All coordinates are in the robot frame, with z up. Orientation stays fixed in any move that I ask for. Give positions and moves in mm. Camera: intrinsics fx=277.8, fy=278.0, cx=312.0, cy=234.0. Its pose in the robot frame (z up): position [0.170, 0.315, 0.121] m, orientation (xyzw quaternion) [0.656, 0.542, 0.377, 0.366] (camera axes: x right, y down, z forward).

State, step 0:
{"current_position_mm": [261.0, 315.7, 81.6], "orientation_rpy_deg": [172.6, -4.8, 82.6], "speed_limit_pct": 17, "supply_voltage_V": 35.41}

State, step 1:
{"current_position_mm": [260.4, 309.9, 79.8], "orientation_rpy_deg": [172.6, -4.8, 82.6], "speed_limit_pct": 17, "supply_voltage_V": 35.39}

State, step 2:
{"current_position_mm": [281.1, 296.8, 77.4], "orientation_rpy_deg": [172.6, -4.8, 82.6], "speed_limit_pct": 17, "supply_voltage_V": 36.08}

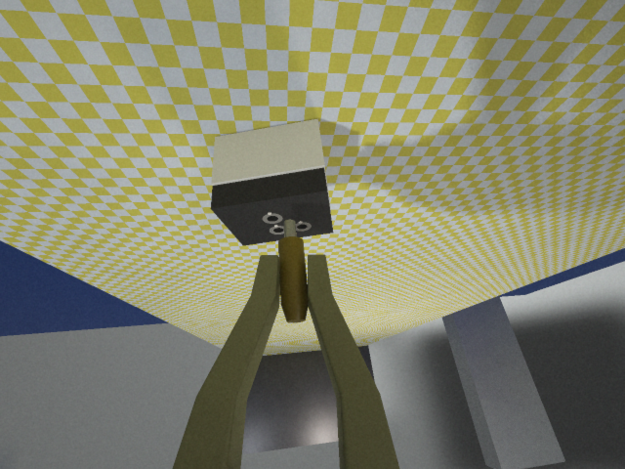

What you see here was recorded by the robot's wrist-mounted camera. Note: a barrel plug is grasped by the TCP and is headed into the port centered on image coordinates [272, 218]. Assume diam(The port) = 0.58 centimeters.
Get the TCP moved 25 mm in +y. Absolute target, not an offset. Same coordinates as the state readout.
[281.1, 321.8, 77.4]
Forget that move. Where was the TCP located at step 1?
[260.4, 309.9, 79.8]
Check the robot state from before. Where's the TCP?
[281.1, 296.8, 77.4]
